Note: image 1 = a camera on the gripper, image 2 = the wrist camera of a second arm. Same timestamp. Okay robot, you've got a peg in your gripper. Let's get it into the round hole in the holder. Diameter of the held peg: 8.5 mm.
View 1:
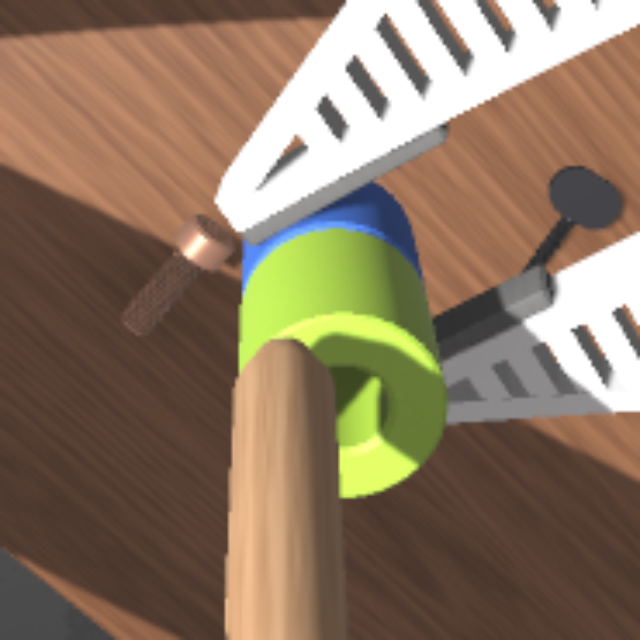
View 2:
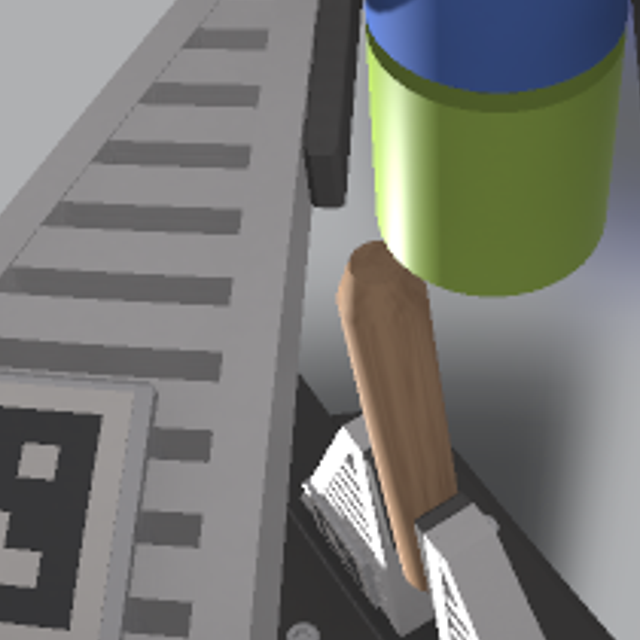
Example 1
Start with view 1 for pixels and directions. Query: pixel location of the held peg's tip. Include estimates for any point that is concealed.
(284, 361)

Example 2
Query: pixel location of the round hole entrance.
(342, 410)

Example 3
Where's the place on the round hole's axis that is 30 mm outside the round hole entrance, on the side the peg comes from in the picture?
(357, 594)

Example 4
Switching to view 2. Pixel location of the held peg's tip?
(376, 262)

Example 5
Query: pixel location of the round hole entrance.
(491, 210)

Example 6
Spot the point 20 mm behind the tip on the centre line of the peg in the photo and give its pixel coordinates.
(398, 378)

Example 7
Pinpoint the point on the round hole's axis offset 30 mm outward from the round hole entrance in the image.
(486, 401)

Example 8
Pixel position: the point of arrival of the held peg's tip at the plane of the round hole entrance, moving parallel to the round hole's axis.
(372, 210)

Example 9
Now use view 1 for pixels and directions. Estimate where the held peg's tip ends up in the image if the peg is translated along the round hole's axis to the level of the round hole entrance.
(283, 327)

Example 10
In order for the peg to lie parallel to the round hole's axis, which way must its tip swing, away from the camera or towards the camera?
away

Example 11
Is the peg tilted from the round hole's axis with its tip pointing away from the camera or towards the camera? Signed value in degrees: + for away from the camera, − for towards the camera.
-5

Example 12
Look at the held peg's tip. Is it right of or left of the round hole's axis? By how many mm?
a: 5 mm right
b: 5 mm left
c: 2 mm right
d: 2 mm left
b

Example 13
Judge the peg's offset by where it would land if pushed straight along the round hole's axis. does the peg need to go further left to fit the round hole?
no

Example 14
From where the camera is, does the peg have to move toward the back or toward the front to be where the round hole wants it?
back

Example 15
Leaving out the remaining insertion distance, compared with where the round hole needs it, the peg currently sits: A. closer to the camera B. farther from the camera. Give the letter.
A

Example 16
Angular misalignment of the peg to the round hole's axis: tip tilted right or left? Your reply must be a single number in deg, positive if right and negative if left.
0
